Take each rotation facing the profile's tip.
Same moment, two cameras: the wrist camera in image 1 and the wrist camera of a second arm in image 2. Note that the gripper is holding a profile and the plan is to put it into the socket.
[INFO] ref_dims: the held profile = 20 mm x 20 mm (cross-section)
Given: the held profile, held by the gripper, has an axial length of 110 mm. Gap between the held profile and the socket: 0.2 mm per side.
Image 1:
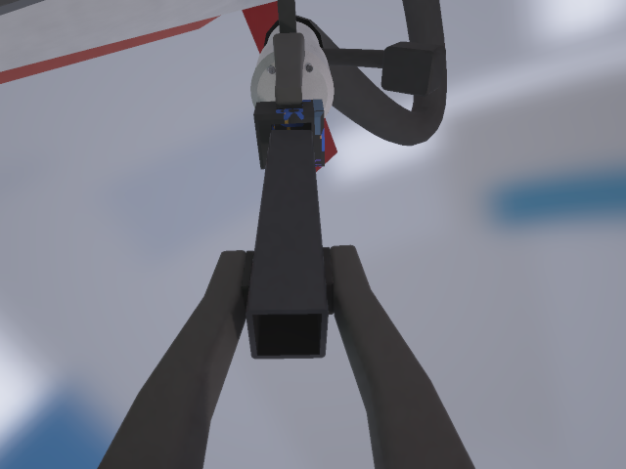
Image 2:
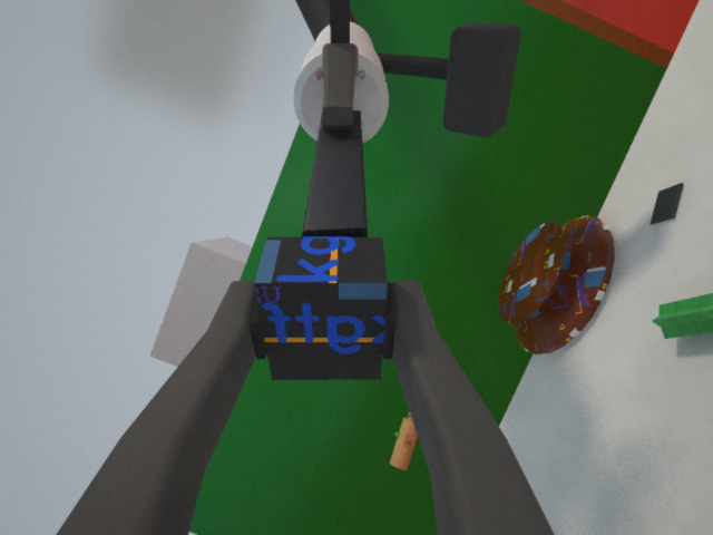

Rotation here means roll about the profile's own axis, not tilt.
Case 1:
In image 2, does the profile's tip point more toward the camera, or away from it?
toward
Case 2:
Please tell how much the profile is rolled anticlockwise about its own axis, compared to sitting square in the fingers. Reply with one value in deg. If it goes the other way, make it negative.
3
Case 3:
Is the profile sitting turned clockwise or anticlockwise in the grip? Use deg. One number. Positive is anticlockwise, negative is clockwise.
3
